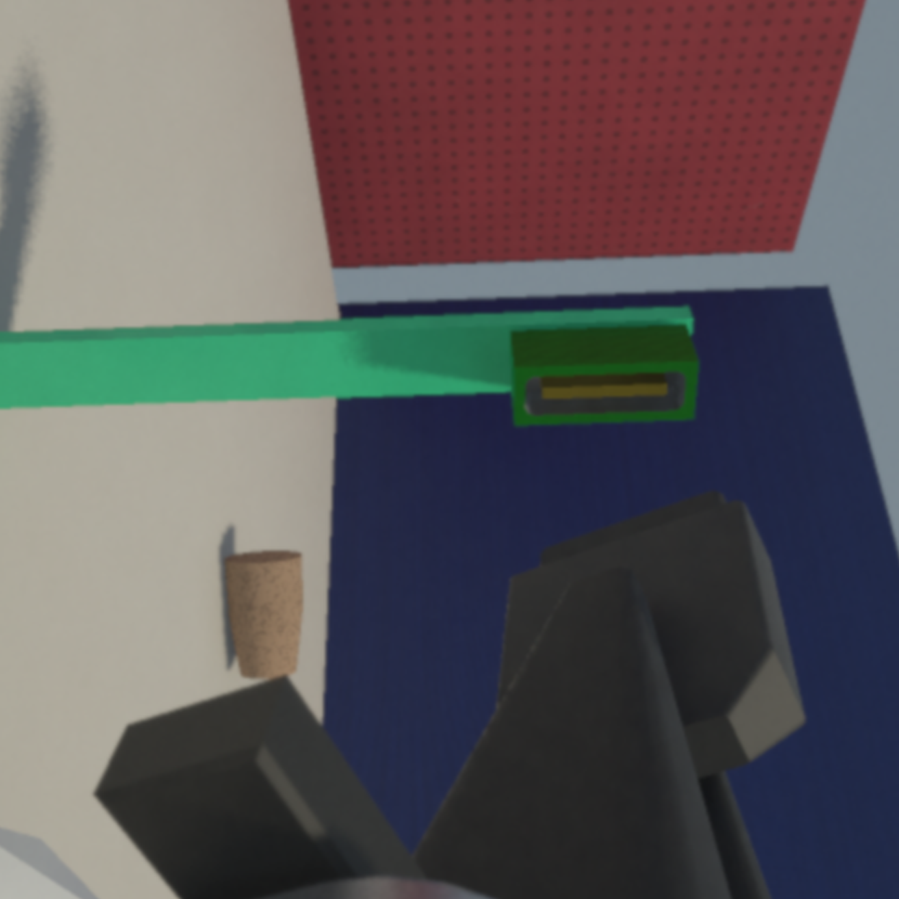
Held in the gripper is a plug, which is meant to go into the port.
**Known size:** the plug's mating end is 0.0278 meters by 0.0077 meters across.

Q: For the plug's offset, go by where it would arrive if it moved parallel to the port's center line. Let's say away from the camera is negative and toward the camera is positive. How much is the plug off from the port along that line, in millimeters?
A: +6.1 mm

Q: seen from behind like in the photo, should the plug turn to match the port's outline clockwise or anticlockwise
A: clockwise

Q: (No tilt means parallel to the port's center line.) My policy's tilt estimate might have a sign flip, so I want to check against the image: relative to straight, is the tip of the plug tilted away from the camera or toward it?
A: The tip is tilted away from the camera.

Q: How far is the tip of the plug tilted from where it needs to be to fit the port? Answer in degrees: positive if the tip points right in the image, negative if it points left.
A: +5°

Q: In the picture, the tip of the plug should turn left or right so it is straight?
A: left

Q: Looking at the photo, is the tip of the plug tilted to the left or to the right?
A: To the right.
